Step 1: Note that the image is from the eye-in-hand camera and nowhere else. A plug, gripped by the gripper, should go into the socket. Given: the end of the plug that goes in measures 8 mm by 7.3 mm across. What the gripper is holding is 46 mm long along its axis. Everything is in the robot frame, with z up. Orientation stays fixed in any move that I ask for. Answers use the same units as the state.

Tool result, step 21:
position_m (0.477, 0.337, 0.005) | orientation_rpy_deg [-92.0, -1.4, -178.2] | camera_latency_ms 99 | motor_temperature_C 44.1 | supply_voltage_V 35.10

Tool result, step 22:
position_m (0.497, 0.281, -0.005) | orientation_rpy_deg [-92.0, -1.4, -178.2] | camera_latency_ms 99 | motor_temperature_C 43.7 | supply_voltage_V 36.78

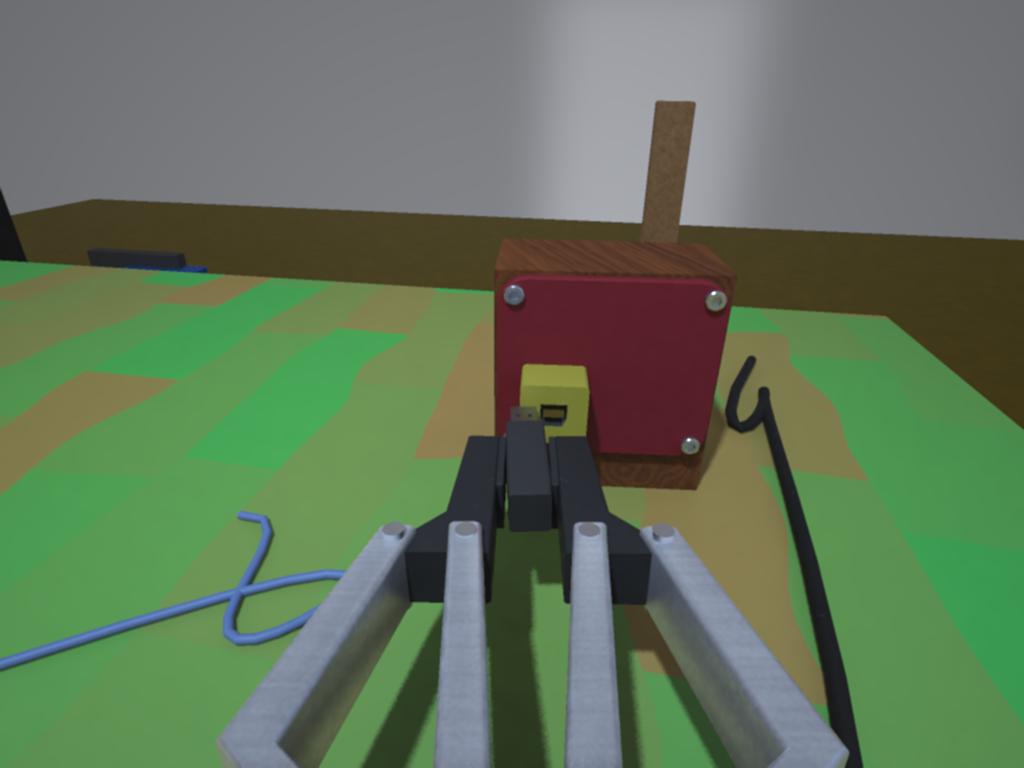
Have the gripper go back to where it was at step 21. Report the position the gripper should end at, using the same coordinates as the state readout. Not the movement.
(0.477, 0.337, 0.005)
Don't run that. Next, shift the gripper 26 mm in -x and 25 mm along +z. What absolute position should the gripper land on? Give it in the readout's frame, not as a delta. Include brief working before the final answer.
Now at (0.497, 0.281, -0.005)
Move by (-0.026, 0.000, 0.025)
x: 0.497 - 0.026 = 0.471
y: 0.281 + 0.000 = 0.281
z: -0.005 + 0.025 = 0.020
Answer: (0.471, 0.281, 0.020)
